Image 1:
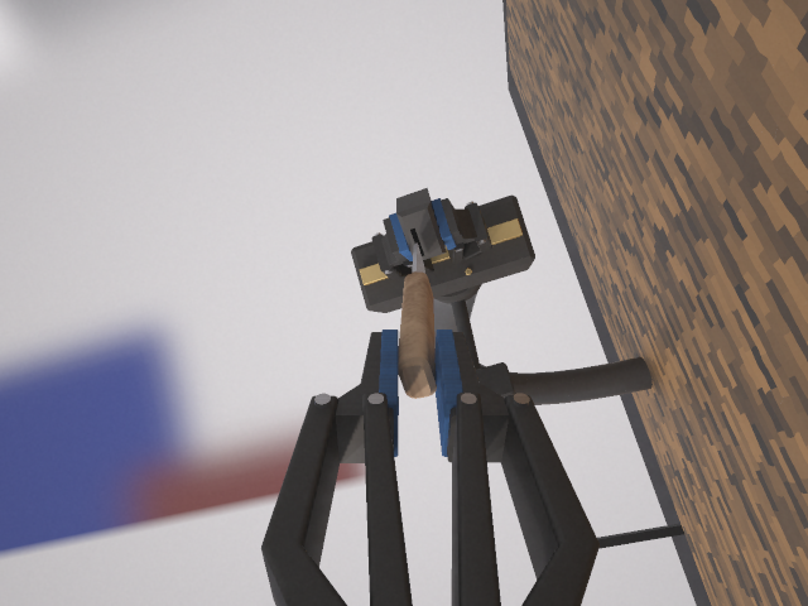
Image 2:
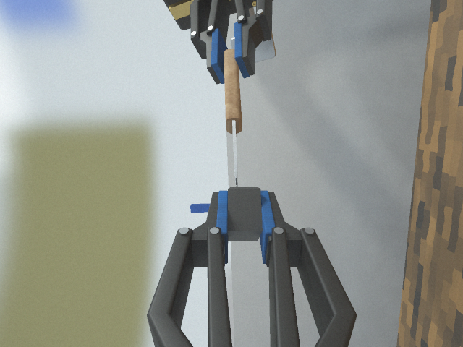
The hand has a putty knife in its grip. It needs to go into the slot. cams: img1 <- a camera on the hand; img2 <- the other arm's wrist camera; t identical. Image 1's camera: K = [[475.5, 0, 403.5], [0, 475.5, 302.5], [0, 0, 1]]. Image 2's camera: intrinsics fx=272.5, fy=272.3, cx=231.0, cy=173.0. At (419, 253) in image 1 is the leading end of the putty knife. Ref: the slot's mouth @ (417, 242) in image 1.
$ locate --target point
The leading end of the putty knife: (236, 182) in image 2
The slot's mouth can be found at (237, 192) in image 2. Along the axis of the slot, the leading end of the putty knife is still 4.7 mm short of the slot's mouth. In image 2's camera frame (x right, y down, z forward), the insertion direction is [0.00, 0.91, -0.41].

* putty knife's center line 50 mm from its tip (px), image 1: (418, 295)
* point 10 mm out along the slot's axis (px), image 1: (418, 250)
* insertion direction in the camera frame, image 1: [-0.01, -0.51, 0.86]
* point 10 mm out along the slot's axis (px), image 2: (237, 177)
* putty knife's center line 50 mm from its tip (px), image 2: (233, 118)
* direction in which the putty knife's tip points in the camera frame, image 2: [0.03, 0.88, -0.47]
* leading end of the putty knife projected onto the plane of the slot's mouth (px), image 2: (236, 189)
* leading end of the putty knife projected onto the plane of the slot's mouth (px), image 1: (419, 250)

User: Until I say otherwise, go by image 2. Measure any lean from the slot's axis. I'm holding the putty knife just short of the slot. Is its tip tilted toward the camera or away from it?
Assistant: Toward the camera.

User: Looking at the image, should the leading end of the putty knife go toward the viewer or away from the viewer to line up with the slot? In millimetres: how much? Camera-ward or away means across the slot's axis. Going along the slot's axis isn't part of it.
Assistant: away, 4.6 mm

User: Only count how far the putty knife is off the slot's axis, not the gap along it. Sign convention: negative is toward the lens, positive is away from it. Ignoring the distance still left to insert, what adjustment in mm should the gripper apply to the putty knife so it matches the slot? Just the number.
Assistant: 4.6

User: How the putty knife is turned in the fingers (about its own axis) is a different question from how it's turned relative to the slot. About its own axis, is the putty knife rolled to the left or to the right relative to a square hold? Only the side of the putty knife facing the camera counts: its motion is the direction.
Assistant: right
